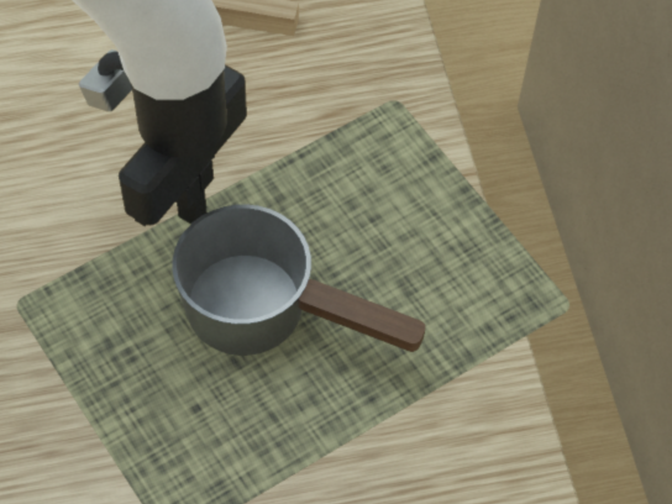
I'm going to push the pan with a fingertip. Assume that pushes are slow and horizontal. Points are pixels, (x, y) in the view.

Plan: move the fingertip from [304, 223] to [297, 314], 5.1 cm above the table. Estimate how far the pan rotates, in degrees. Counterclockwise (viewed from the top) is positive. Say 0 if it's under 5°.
-40
